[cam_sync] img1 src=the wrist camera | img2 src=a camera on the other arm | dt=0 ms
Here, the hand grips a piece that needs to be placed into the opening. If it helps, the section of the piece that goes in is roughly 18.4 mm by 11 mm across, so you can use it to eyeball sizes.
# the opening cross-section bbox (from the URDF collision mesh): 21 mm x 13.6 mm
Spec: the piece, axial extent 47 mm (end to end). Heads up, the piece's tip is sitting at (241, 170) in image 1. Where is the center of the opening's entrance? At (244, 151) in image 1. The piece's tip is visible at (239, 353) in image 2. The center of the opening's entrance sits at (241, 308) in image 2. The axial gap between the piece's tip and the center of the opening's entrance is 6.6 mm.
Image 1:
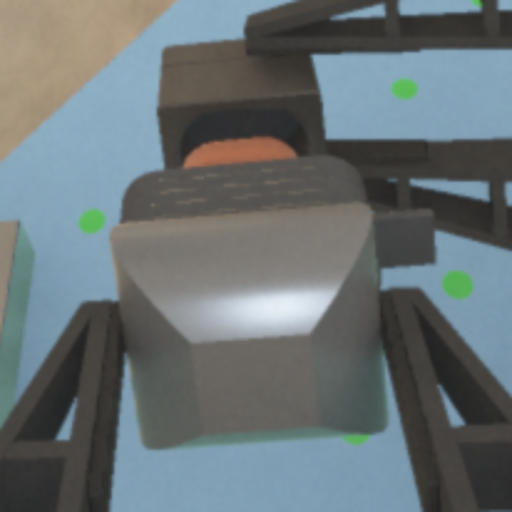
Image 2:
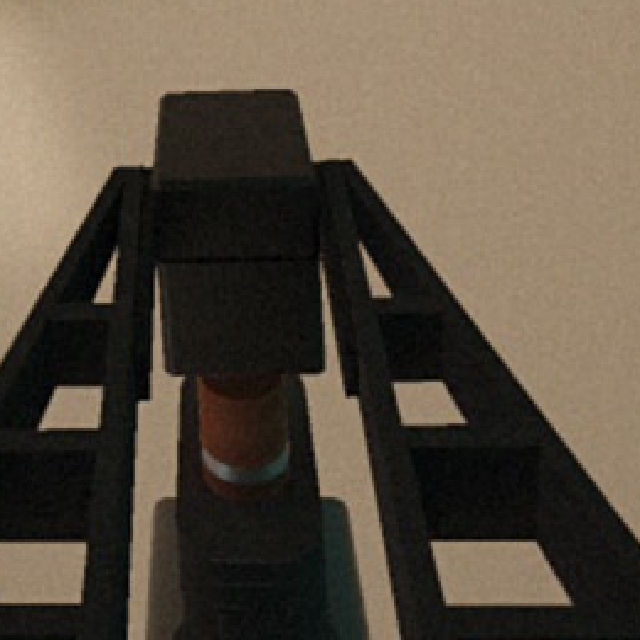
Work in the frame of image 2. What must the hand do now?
It's lined up and straight, so guide it straight in.
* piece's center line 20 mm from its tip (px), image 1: (246, 246)
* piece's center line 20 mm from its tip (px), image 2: (248, 495)
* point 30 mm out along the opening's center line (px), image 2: (255, 523)
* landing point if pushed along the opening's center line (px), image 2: (236, 305)
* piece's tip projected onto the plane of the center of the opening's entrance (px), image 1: (239, 148)
